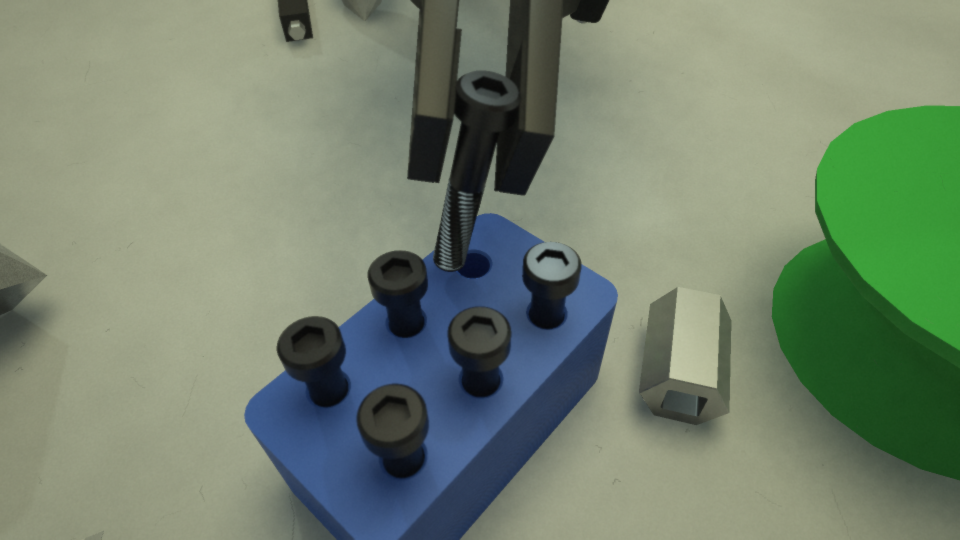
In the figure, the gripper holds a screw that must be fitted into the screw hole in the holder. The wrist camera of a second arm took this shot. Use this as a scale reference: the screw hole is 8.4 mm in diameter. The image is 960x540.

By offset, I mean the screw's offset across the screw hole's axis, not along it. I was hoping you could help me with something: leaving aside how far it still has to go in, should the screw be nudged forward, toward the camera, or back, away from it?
back

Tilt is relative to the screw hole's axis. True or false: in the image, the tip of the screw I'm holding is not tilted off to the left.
False

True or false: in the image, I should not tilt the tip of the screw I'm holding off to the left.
True

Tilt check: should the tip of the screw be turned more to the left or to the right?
right

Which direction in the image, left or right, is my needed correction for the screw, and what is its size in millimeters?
Right, 6 mm

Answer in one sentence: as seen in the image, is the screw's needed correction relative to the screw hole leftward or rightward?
Its needed correction is rightward.
